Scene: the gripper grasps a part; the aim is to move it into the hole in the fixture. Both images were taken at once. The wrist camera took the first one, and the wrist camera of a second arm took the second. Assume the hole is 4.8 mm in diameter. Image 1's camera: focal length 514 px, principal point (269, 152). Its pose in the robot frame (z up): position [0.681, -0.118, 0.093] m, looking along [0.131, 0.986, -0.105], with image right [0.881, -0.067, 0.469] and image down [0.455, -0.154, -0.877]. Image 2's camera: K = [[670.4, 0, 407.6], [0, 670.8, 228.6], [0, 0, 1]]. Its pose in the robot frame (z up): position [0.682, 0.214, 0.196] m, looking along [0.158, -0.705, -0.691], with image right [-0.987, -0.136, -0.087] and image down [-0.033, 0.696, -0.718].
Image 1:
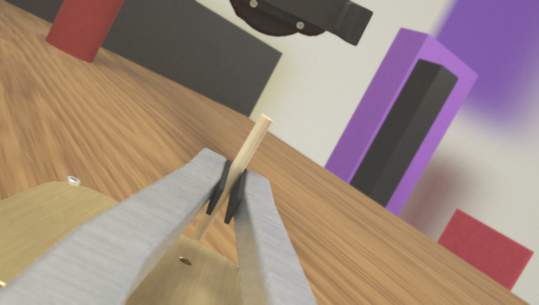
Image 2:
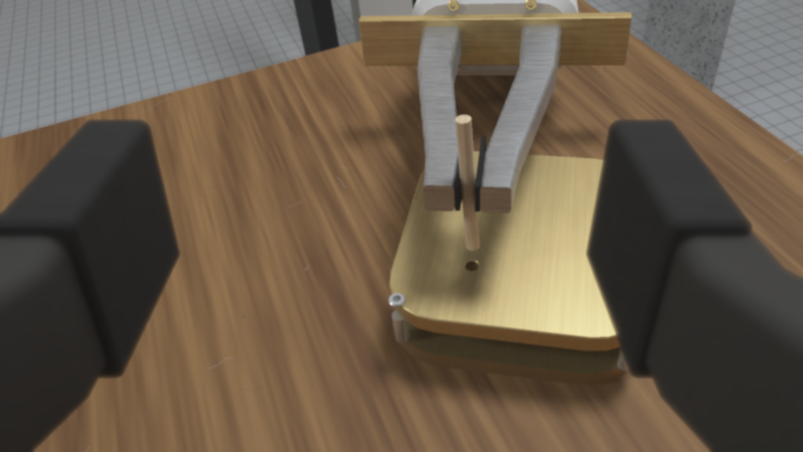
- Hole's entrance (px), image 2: (472, 265)
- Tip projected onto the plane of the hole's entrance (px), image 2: (473, 265)
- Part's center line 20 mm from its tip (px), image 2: (469, 198)
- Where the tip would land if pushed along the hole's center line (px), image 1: (184, 260)
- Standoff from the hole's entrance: 10 mm
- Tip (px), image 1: (196, 236)
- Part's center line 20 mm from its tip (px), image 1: (224, 189)
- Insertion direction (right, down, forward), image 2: [0.09, 0.72, 0.69]
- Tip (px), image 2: (472, 246)
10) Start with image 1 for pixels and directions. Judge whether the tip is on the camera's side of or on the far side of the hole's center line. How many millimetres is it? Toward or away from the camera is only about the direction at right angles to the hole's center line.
0 mm
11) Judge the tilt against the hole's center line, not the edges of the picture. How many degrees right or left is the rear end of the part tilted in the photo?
3° right.
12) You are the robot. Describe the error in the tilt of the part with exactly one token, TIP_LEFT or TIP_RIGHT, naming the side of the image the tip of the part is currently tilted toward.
TIP_LEFT
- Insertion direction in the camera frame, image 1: [-0.47, 0.88, 0.11]
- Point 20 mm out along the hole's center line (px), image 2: (470, 223)
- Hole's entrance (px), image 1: (185, 261)
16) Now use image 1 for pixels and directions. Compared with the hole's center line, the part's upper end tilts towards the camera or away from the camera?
Towards
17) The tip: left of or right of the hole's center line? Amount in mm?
Left, 1 mm
